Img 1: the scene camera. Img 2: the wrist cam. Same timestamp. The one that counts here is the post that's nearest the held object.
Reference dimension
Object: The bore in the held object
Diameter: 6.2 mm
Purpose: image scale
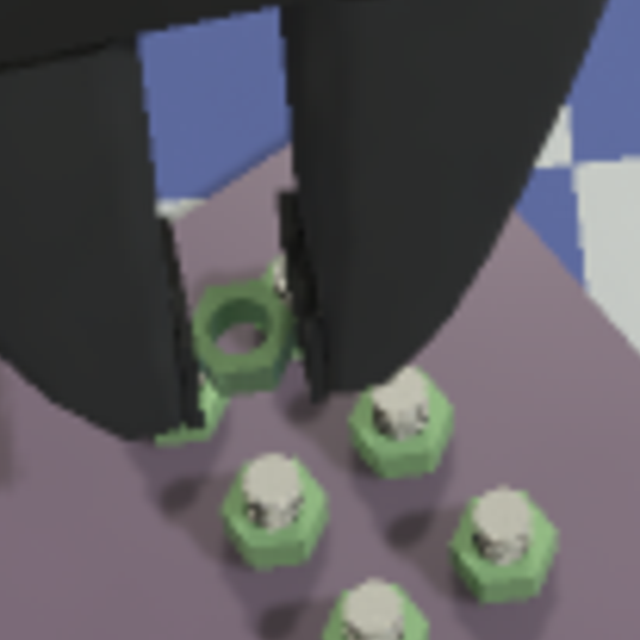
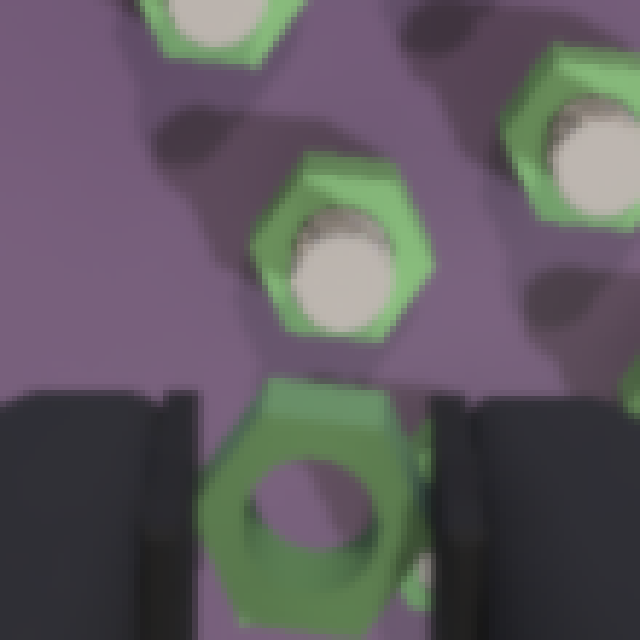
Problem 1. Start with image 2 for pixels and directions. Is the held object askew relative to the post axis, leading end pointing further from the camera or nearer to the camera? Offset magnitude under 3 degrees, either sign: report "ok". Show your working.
If it were straight, the held object would be seen about 21° from end-on
It's seen about 21° from end-on
Its tail end leans 21 - 21 = 0°
Answer: ok
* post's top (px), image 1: (270, 479)
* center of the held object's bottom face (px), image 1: (245, 351)
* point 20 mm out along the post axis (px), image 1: (259, 384)
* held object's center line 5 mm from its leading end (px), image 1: (239, 326)
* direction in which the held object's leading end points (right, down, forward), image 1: [0.03, 0.68, 0.74]
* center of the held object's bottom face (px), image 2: (317, 483)
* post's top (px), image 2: (341, 283)
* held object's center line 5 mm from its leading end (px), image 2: (311, 525)
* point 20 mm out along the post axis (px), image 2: (341, 403)
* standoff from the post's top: 28.6 mm
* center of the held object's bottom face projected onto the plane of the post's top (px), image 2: (322, 296)
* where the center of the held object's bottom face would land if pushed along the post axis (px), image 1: (261, 488)
